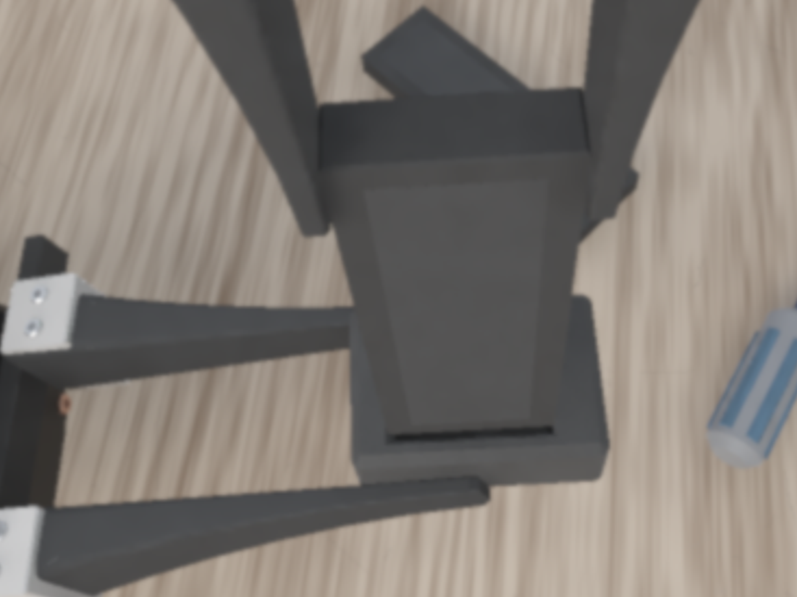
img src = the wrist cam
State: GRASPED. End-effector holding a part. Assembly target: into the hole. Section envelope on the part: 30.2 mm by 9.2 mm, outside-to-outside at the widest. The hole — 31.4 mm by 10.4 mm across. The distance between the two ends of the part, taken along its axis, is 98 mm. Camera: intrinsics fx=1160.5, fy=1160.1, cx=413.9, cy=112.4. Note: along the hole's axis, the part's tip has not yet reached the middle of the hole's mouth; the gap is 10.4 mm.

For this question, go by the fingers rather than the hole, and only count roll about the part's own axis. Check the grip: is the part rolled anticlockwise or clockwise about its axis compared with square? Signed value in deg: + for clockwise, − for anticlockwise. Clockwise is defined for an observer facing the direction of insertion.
0

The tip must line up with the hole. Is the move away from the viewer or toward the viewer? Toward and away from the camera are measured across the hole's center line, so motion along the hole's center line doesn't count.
away

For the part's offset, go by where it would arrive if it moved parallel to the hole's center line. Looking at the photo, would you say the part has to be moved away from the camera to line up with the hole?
Yes

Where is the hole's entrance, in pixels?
(469,410)

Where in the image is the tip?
(469,405)

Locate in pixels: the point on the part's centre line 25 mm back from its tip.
(466,357)

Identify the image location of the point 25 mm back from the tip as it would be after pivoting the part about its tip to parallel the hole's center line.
(466,357)

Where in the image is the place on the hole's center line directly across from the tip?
(468,392)

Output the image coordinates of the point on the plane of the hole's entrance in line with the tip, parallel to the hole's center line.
(470,423)

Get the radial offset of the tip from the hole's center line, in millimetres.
2
